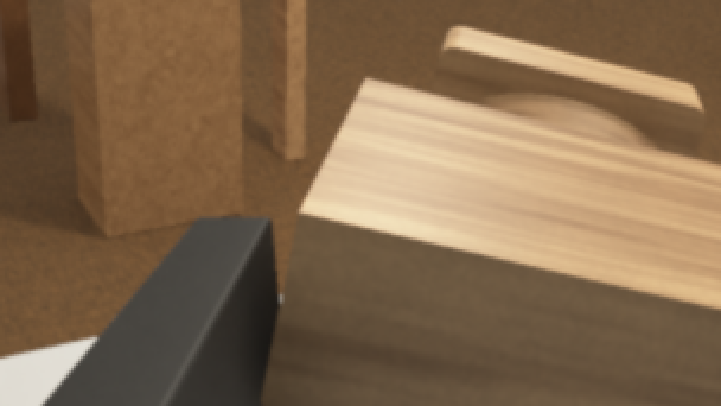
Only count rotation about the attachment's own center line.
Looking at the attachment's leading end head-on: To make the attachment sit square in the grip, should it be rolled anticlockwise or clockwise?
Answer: clockwise
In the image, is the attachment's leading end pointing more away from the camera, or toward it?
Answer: away
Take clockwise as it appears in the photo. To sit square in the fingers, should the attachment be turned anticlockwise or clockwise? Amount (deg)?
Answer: anticlockwise, 15.1°
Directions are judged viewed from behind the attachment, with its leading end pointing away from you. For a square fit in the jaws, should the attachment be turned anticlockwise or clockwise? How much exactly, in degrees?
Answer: anticlockwise, 15.1°
